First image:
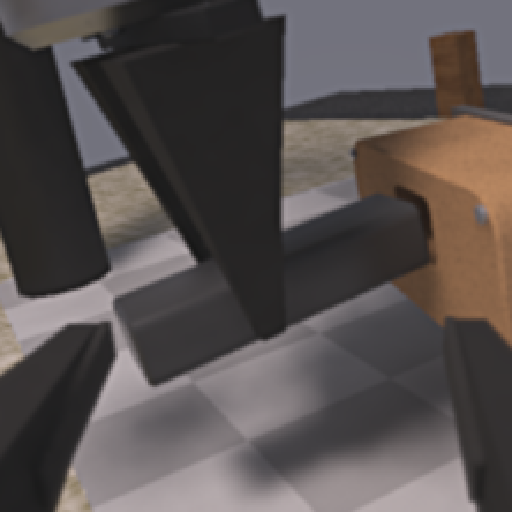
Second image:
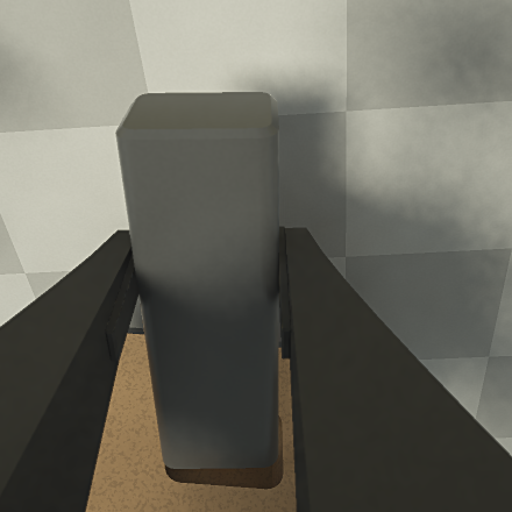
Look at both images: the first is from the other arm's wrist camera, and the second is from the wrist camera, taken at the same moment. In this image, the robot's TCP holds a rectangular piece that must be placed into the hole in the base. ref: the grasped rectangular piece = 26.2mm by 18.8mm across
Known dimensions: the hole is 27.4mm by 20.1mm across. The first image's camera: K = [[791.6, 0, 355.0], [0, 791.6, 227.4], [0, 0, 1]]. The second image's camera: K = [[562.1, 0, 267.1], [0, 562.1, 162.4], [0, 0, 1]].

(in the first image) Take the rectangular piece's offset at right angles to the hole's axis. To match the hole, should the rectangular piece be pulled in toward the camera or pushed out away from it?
Pushed out

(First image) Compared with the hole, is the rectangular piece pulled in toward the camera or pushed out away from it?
Pulled in

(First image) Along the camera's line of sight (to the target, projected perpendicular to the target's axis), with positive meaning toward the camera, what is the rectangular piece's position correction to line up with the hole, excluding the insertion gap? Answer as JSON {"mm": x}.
{"mm": -1}

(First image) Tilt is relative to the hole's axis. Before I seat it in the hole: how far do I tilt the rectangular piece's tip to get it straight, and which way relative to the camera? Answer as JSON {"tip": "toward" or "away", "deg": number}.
{"tip": "toward", "deg": 6}

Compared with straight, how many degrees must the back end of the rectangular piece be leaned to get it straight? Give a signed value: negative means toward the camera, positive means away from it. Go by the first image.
+6°

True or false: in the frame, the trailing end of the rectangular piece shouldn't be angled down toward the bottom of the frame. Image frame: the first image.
True
